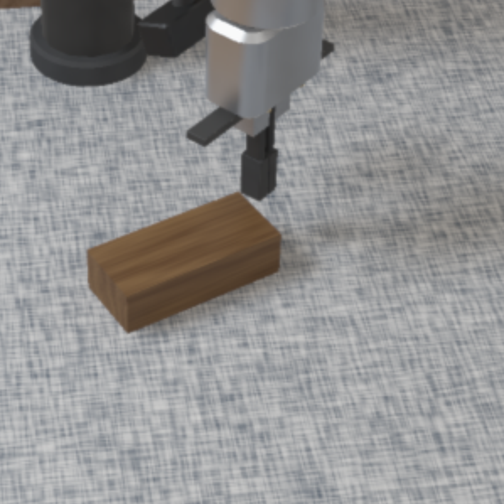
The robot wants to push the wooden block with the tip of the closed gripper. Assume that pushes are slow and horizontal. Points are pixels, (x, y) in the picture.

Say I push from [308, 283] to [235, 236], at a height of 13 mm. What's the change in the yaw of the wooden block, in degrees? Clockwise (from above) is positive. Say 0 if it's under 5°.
-29
